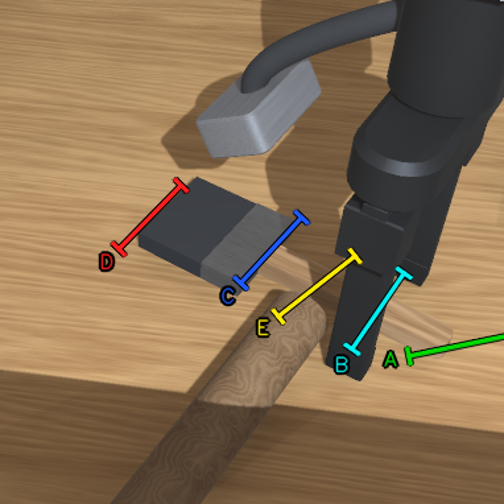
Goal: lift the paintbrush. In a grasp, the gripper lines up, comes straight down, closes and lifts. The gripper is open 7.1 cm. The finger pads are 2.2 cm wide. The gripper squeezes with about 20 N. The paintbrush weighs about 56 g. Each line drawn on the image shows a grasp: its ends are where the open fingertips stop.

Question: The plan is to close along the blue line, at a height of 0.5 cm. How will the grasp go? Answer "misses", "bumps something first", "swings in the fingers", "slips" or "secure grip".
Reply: bumps something first
